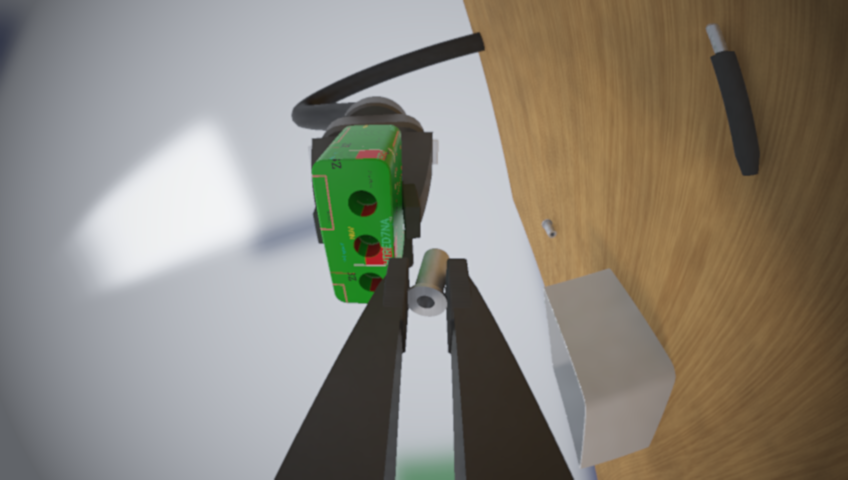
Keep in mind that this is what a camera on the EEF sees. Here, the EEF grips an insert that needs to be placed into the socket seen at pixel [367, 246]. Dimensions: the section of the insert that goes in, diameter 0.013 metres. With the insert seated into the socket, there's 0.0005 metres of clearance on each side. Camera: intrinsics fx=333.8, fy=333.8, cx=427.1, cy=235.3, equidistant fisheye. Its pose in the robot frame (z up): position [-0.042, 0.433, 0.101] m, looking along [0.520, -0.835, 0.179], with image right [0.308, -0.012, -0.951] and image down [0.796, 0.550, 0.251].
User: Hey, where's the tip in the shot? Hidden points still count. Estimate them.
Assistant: (436, 259)

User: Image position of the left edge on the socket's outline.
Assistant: (353, 244)

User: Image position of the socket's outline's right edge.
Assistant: (380, 247)

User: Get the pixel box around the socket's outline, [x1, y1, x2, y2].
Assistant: [353, 234, 380, 257]

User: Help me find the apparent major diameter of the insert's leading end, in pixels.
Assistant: 27 px

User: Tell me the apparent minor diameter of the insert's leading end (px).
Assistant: 21 px

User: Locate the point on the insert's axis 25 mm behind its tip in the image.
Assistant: (427, 295)

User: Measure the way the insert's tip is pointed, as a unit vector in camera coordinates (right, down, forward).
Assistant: [0.17, -0.55, 0.82]

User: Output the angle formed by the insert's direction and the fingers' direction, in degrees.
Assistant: 9 degrees

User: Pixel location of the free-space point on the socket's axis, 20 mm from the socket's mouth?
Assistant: (360, 271)

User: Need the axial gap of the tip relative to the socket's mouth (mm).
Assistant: 7.8 mm

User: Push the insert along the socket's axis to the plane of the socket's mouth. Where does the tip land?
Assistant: (436, 249)

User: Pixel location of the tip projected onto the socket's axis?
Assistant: (364, 255)

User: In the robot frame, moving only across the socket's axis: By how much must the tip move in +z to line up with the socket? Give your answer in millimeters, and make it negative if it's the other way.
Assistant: +32.2

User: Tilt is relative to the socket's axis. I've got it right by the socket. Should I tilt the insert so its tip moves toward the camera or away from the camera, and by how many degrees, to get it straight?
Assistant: Tip away from the camera, 2°

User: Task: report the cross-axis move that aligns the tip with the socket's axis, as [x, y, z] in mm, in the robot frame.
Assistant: [-12.3, 0.3, 32.2]

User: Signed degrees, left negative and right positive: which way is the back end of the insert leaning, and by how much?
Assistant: -10°

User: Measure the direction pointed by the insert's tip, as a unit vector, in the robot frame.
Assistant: [0.04, -0.99, -0.15]

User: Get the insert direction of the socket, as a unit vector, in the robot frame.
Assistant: [0.00, -1.00, 0.01]
